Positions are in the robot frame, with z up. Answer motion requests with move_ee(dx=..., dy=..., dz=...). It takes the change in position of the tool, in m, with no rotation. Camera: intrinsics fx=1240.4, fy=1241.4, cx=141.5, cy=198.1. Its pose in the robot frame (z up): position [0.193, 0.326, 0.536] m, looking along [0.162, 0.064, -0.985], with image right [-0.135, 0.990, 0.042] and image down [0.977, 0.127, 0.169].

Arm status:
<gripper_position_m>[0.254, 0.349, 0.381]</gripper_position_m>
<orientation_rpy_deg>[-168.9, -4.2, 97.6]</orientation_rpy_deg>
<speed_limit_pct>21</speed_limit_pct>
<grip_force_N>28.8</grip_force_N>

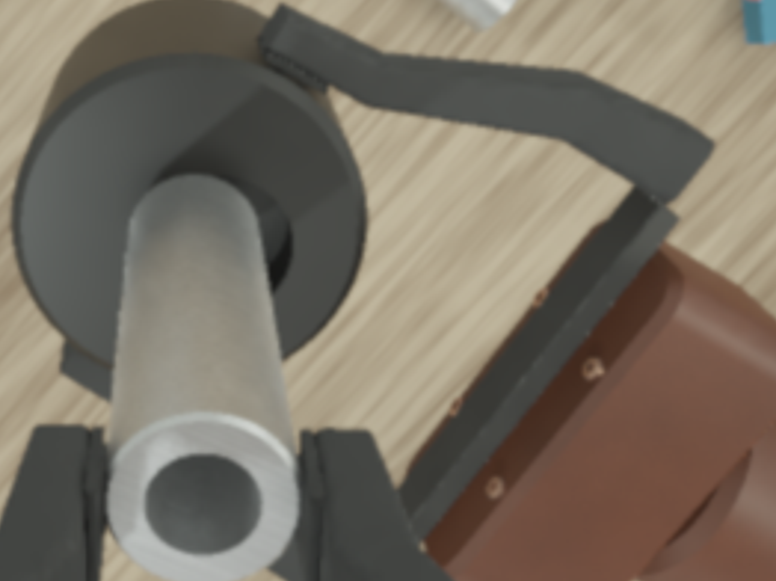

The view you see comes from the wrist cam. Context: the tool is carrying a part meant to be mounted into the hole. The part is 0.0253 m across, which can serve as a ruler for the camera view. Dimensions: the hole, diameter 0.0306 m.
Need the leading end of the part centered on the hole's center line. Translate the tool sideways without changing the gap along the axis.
move_ee(dx=0.005, dy=0.006, dz=-0.001)
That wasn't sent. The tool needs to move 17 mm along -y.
move_ee(dx=0.000, dy=-0.017, dz=0.000)
